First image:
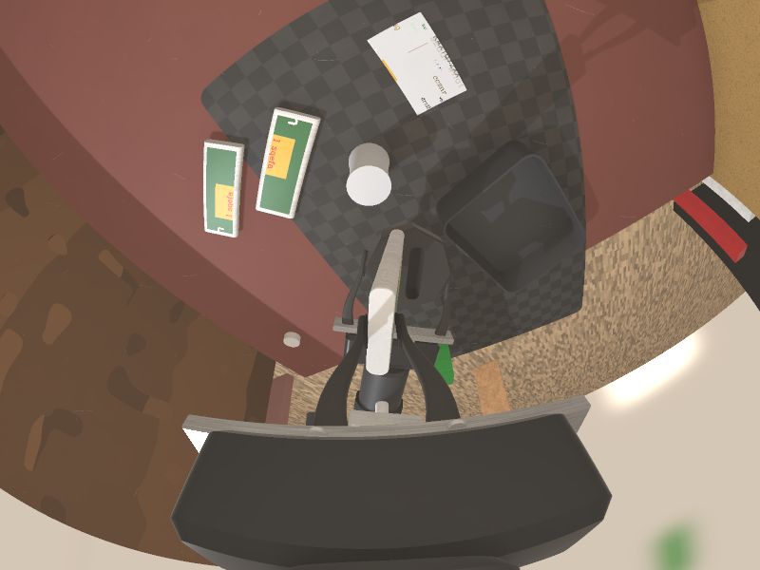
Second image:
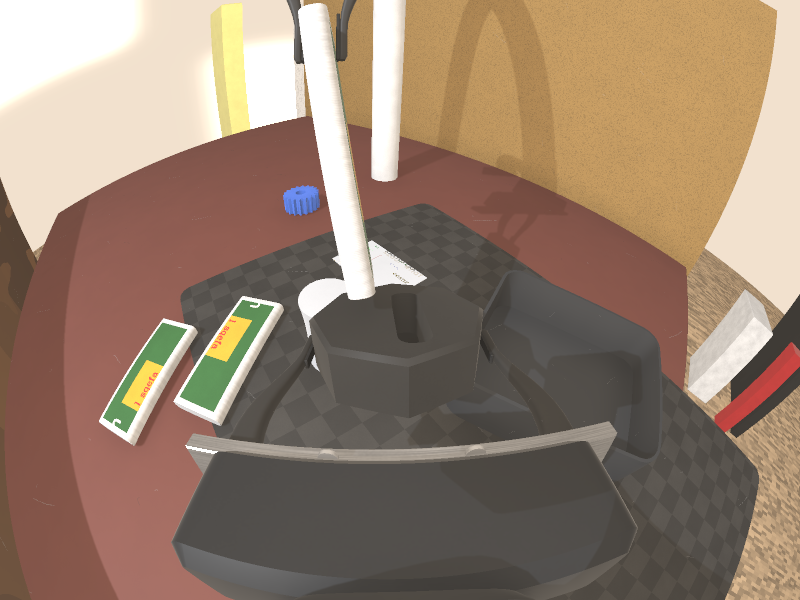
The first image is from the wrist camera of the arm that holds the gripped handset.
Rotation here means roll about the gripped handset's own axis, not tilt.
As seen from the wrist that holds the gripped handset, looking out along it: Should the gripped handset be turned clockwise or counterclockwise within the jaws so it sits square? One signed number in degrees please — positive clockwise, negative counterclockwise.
-6
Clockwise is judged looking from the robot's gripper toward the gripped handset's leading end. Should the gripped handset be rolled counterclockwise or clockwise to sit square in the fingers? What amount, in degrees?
counterclockwise, 6 degrees
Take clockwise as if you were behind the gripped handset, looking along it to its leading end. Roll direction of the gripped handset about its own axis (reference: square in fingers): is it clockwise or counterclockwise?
clockwise
